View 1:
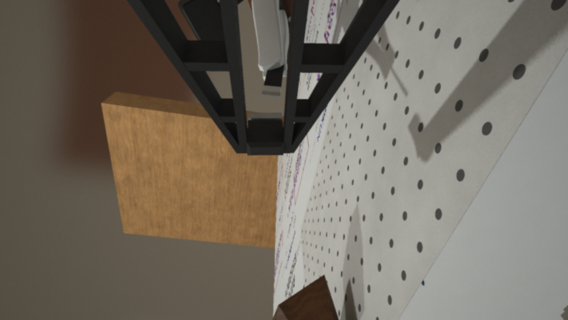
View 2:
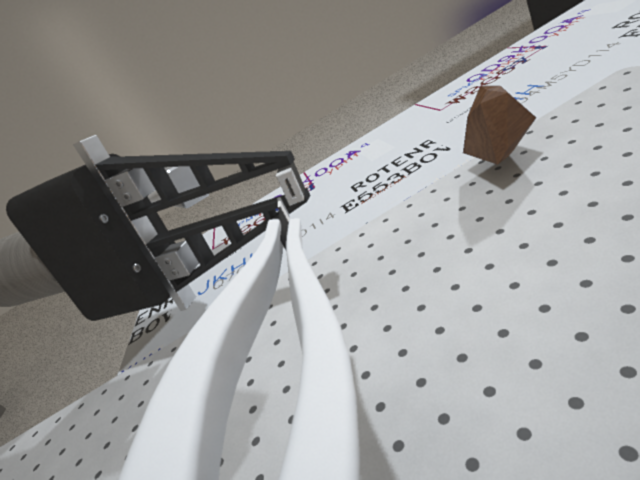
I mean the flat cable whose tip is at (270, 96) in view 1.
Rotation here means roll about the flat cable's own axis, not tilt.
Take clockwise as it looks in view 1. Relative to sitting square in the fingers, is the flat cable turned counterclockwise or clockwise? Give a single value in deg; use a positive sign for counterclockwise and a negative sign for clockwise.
-21

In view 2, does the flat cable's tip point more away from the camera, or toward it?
away

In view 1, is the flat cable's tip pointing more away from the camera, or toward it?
toward
